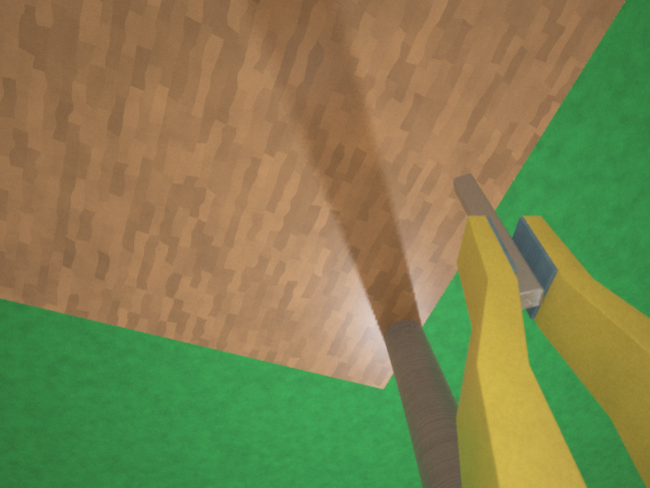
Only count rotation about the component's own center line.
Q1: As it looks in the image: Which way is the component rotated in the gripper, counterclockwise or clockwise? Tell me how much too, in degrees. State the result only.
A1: 19 degrees counterclockwise
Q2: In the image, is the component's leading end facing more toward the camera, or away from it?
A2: Away
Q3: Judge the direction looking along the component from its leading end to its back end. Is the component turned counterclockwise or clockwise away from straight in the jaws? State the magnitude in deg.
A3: 19 degrees clockwise
